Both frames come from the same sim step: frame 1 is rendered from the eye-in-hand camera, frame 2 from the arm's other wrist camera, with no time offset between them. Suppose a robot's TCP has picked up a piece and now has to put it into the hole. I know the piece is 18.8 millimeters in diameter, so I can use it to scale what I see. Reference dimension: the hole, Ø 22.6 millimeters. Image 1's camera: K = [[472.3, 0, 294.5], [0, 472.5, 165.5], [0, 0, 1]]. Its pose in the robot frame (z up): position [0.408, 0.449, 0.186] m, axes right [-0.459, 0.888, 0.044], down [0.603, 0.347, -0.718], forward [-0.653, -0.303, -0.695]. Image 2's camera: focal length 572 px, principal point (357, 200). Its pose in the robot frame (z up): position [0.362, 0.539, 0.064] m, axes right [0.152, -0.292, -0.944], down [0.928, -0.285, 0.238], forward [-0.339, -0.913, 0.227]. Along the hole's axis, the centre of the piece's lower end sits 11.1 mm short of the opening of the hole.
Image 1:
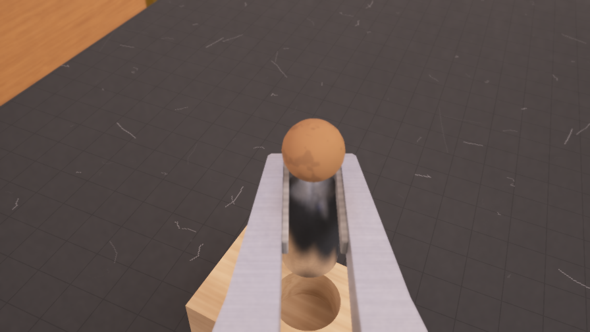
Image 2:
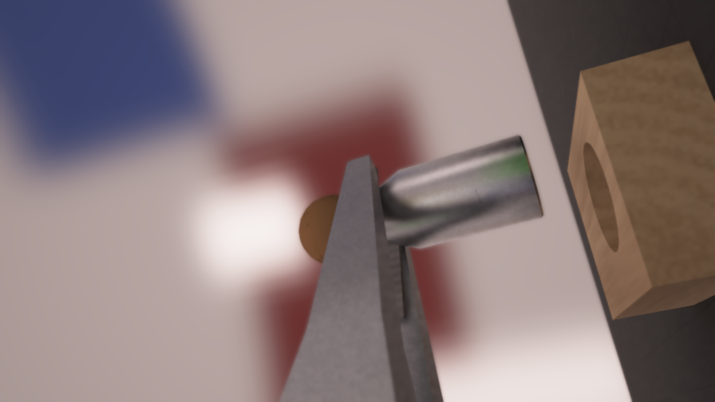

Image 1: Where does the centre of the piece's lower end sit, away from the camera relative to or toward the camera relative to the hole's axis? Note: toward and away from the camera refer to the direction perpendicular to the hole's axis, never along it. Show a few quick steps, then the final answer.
Image 1: leading end at (309, 254), hole at (307, 299)
Image 2: leading end at (532, 175), hole at (600, 196)
Let g be the gap along the axis, d the offset away from image 1's camera, and s the offset to the right in image 1
s ≈ -0.9 mm
In image 1 it looks 14.4 mm out along the axis: 0.51 g + 0.86 d = 14.4
In image 2 it looks 12.0 mm out along the axis: 0.99 g + 0.09 d - 0.13 s = 12.0
Solving: g = 11.1 mm, d = 10.2 mm
Final answer: Away
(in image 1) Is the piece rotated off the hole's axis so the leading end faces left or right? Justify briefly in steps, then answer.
Leading end at (309, 254)
50 mm back along its center line: (313, 141)
If it were straight, that would be at (322, 141)
The difference has a component of 8.4 px left
At about 3.84 px/mm, that's 8.4 / 3.84 = 2.2 mm
Its back end leans asin(2.2 / 50) = 3° that way, so its leading end points right
Final answer: Right
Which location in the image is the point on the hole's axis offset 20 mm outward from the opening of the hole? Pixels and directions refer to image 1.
(311, 264)
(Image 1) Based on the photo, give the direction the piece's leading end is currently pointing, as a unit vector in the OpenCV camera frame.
[0.00, 0.72, 0.69]
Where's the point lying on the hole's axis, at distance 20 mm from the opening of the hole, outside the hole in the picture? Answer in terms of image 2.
(499, 219)
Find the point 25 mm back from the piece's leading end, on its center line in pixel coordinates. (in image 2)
(421, 206)
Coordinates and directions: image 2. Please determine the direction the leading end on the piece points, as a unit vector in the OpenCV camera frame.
[0.93, -0.27, -0.26]
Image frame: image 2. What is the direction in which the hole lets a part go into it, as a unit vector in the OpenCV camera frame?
[0.94, -0.24, -0.23]
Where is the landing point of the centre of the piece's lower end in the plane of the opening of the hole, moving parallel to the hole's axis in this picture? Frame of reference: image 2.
(585, 162)
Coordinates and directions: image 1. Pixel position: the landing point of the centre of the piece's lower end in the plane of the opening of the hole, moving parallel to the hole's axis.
(307, 272)
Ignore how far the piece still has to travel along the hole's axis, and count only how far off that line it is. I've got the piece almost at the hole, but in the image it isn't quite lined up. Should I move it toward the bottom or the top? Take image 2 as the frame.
bottom
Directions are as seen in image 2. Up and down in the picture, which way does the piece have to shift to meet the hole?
Down
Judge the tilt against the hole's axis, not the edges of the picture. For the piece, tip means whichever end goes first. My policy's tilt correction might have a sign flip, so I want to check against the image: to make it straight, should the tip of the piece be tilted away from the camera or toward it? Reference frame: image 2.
The tip should be tilted away from the camera.
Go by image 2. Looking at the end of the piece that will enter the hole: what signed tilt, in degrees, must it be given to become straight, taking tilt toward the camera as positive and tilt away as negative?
-2°
